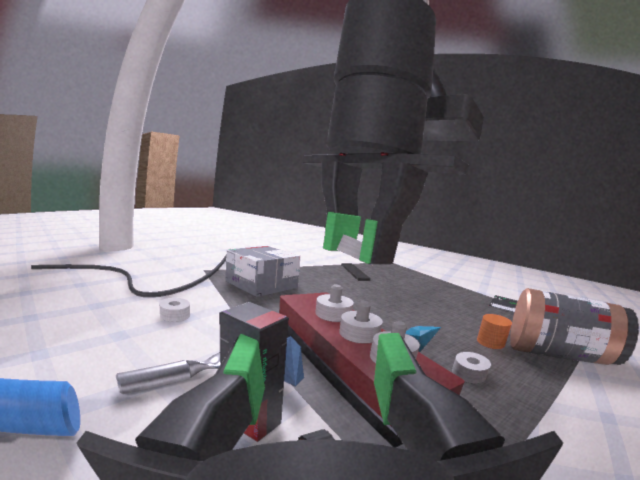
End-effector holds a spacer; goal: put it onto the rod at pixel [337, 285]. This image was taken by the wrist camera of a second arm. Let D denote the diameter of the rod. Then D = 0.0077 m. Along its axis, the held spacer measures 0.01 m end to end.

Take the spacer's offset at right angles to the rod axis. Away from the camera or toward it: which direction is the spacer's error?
Toward the camera.

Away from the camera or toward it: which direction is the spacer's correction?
Away from the camera.

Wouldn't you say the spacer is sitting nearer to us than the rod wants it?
Yes

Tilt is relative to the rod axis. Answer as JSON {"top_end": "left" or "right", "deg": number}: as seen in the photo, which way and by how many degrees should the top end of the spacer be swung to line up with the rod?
{"top_end": "left", "deg": 17}

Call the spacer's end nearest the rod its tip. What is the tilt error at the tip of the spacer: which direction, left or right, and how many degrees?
Left, 17°

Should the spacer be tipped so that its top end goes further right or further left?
left

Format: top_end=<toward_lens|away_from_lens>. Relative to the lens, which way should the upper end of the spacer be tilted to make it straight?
top_end=toward_lens

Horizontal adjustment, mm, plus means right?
-8.9 mm

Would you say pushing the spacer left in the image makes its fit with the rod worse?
No
